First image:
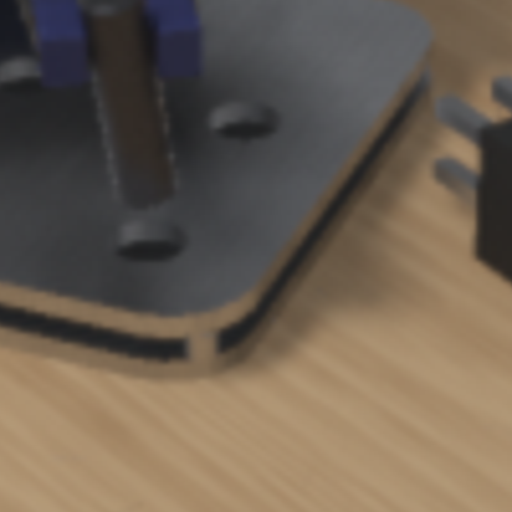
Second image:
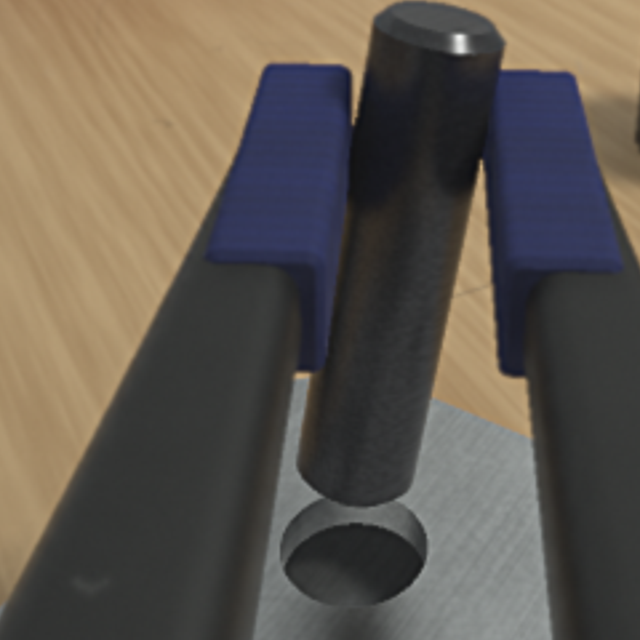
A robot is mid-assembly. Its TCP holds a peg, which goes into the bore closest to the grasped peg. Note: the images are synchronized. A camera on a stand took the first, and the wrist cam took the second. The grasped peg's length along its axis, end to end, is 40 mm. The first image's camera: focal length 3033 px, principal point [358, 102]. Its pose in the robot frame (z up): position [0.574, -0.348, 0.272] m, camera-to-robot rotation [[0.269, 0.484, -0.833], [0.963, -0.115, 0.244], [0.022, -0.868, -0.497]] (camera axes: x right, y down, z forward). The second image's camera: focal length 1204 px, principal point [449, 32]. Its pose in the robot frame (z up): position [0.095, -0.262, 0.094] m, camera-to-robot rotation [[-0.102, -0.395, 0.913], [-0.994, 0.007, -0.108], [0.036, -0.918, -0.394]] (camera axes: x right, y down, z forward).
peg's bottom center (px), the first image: [148, 194]
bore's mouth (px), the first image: [148, 240]
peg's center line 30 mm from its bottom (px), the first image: [118, 42]
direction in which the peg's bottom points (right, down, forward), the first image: [0.11, 0.79, 0.61]
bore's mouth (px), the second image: [354, 546]
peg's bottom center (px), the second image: [353, 475]
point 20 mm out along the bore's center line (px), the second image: [355, 356]
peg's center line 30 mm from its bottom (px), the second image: [418, 141]
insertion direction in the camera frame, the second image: [-0.04, 0.92, 0.39]
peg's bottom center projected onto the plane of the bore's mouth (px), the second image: [353, 551]
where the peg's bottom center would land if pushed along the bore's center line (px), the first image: [148, 238]
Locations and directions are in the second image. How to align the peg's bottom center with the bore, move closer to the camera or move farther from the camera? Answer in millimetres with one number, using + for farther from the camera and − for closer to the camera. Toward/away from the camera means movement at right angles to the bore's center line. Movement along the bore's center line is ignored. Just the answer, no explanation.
+0.5
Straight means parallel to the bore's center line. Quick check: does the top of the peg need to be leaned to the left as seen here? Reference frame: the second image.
Yes.
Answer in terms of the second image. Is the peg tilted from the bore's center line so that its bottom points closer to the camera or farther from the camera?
closer
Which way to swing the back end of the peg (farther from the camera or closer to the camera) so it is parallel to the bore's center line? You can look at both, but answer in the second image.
closer
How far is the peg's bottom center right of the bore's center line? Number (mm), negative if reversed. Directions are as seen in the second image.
-0.1
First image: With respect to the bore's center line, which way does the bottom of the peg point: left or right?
right
